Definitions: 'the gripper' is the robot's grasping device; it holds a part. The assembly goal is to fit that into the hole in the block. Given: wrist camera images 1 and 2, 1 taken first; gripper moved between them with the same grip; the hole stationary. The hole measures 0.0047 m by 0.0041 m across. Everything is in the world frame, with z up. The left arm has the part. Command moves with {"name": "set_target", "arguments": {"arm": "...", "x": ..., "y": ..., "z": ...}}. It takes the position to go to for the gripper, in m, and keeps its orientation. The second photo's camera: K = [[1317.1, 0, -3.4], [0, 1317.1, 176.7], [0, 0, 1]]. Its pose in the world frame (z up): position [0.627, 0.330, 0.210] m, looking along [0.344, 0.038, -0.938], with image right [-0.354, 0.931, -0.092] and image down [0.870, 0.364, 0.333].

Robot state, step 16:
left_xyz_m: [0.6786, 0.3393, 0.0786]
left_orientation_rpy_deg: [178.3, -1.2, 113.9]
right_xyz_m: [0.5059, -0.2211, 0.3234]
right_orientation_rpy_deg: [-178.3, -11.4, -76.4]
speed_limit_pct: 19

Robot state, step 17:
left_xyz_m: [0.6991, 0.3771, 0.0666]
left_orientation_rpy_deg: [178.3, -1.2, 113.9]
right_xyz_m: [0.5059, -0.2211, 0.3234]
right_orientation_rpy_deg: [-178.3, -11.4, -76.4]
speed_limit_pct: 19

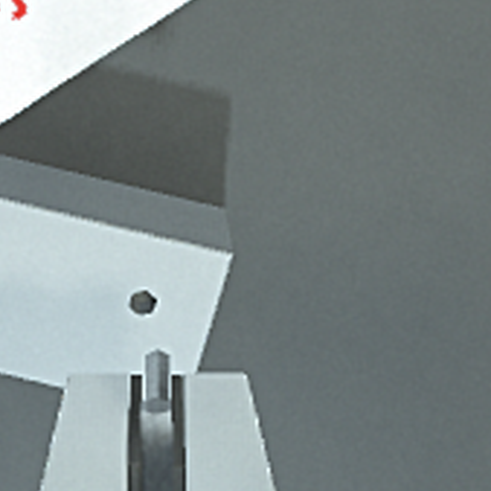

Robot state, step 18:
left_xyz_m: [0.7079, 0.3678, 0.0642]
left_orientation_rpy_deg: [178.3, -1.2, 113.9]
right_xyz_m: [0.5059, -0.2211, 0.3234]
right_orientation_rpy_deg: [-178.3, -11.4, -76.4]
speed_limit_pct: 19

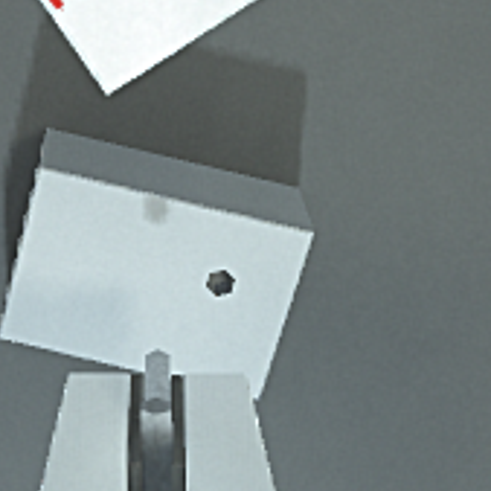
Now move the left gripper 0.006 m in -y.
{"name": "set_target", "arguments": {"arm": "left", "x": 0.7079, "y": 0.3618, "z": 0.0642}}
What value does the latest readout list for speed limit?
19%
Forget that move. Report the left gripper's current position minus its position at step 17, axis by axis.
[0.0088, -0.0093, -0.0024]
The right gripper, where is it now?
[0.5059, -0.2211, 0.3234]
